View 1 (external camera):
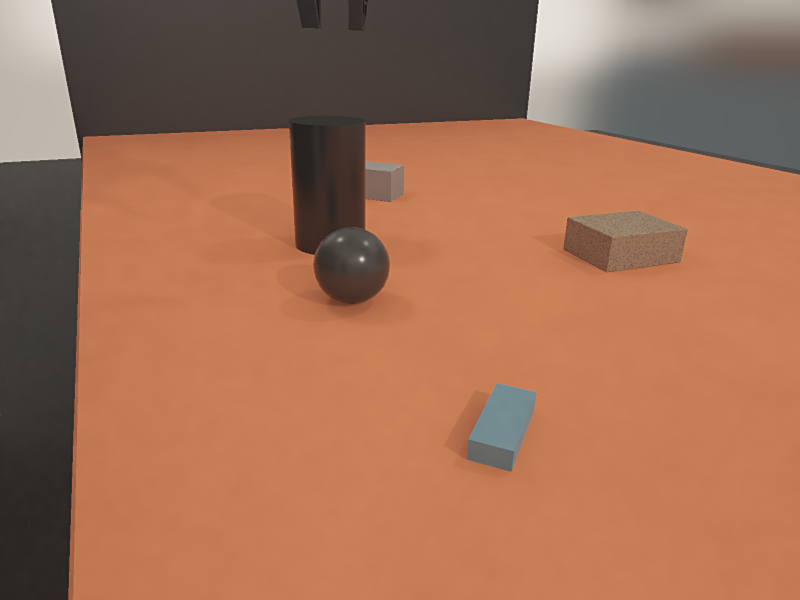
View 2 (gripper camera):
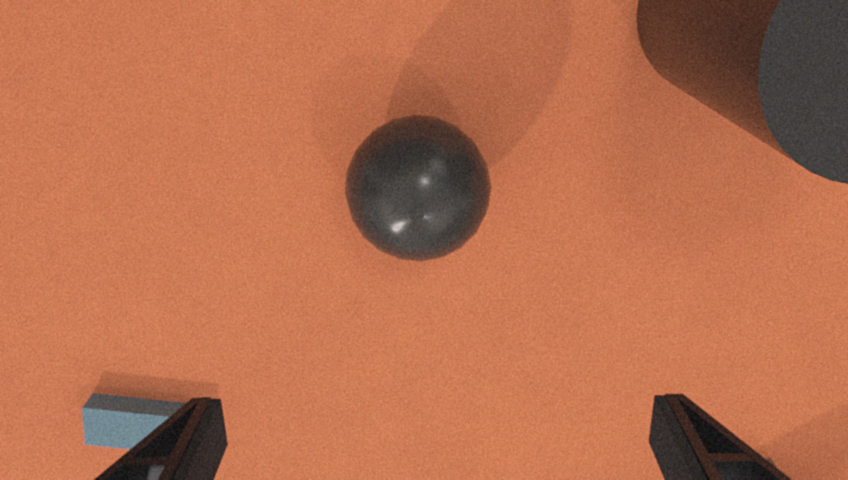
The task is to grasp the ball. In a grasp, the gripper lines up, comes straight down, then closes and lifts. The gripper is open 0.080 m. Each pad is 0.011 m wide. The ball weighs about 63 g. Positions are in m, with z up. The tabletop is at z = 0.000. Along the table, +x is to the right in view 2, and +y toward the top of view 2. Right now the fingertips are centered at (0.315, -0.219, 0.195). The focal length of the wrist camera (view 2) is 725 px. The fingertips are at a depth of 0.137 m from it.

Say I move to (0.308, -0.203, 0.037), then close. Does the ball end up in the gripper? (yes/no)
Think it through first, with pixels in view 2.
Open fingertips: (311, 129) and (521, 126)
Their height above the table: 0.037 m
Way in: clear.
The fingers overlap it by 0.012 m from their tips.
They meet a corner or a slope.
That's too steep for friction to hold.
Answer: no
